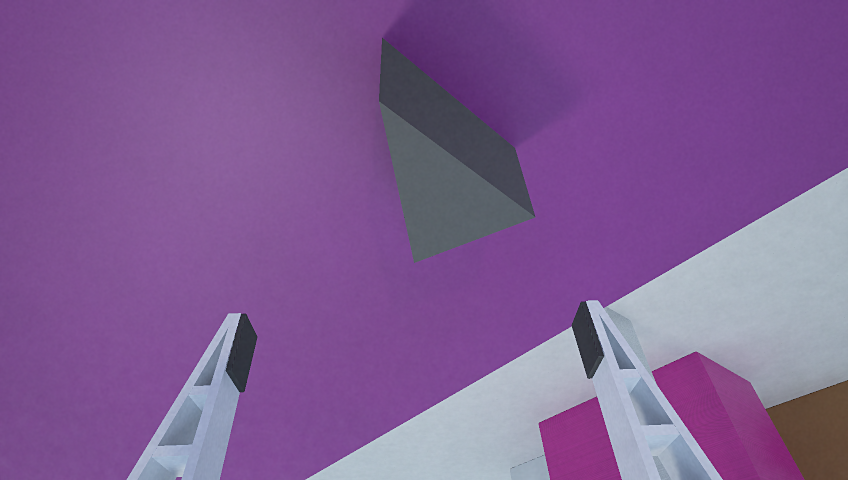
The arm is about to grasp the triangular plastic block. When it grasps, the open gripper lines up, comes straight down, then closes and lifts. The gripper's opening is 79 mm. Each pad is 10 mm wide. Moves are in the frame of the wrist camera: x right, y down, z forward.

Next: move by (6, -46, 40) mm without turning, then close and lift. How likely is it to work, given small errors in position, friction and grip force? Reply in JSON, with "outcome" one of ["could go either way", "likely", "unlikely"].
{"outcome": "could go either way"}

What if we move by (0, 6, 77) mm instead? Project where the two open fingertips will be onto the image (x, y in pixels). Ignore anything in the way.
(321, 305) and (515, 298)

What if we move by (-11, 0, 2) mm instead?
(212, 323) and (530, 312)

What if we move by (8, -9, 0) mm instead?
(285, 287) and (607, 275)

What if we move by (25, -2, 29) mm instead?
(370, 300) and (626, 291)

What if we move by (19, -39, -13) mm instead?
(316, 152) and (681, 142)

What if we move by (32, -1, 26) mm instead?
(390, 306) and (652, 297)

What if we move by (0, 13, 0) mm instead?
(252, 379) and (575, 366)
